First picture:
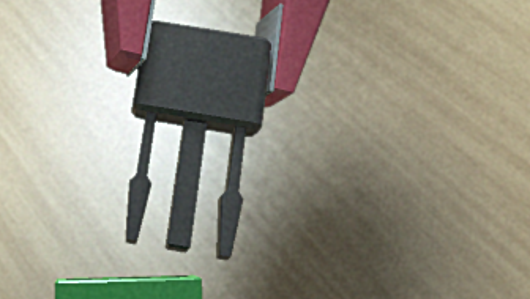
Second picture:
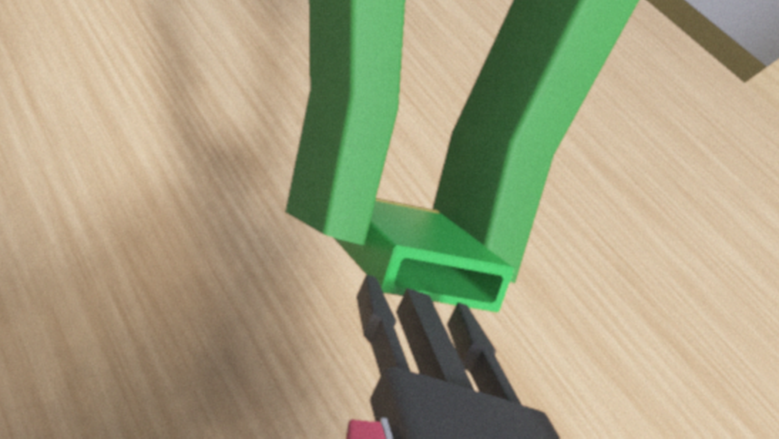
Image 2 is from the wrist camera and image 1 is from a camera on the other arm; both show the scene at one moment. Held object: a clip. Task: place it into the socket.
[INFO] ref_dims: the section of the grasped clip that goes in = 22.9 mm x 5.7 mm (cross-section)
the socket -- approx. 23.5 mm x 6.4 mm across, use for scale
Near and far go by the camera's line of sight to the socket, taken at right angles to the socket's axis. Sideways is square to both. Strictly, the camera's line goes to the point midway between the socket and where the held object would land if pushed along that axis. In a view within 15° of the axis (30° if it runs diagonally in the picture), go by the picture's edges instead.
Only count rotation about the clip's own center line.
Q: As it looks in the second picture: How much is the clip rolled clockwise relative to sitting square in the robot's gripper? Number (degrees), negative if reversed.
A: 13
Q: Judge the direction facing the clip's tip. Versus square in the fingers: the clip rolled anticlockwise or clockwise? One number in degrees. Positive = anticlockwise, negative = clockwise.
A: 13
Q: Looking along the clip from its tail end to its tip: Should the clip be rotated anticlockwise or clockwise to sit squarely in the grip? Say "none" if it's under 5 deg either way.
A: anticlockwise
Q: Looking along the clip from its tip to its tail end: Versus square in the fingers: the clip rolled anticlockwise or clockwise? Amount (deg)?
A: anticlockwise, 13 deg
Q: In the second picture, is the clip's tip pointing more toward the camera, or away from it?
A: away
